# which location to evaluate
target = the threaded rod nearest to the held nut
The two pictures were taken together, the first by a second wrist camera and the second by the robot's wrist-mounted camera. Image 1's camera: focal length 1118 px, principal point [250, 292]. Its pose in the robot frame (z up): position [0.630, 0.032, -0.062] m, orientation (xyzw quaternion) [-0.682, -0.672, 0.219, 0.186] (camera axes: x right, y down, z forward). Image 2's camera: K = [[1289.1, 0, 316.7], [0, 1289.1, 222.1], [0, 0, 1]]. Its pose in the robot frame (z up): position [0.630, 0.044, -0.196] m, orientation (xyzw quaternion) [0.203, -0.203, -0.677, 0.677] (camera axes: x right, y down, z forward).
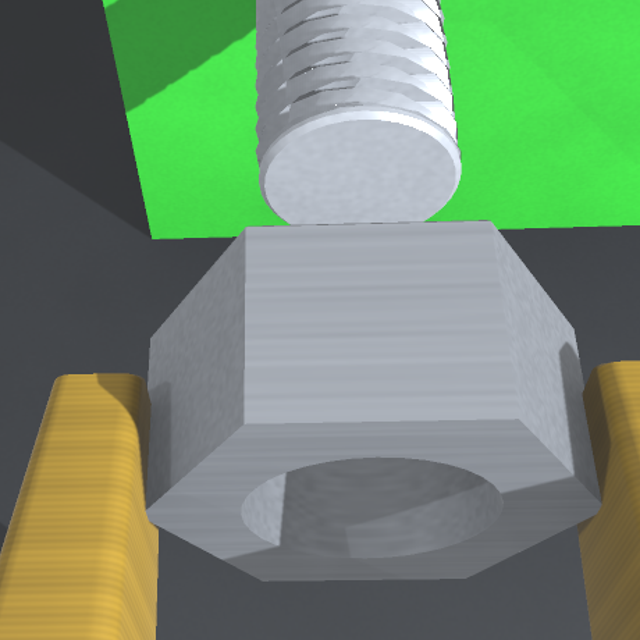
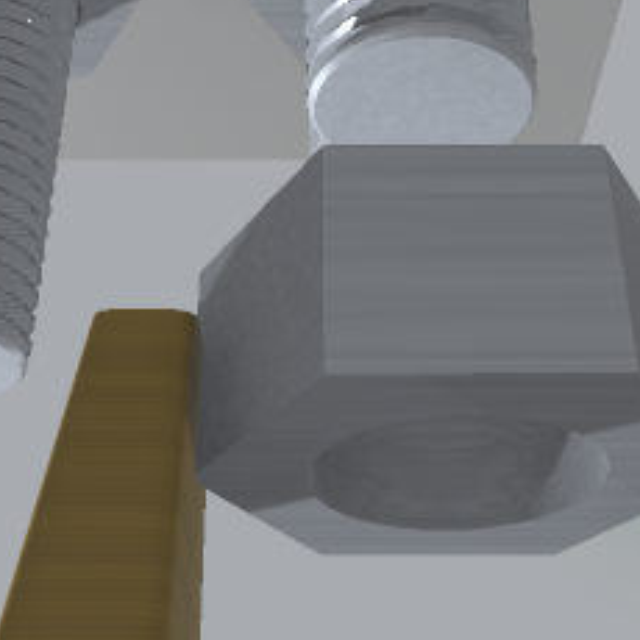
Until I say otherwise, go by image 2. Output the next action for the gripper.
Move the held nut 1 mm left. Then guide it straight on.
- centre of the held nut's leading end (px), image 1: [360, 330]
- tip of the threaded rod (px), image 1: [359, 184]
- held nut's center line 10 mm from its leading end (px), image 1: [367, 460]
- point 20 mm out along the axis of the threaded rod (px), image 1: [375, 420]
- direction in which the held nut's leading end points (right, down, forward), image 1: [0.00, -0.84, 0.55]
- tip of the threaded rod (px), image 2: [422, 109]
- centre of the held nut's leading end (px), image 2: [442, 267]
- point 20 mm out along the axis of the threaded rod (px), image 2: [438, 380]
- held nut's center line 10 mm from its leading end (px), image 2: [452, 418]
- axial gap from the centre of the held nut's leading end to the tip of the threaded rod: 13 mm
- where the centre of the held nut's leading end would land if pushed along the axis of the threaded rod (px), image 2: [432, 104]
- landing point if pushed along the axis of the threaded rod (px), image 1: [351, 188]
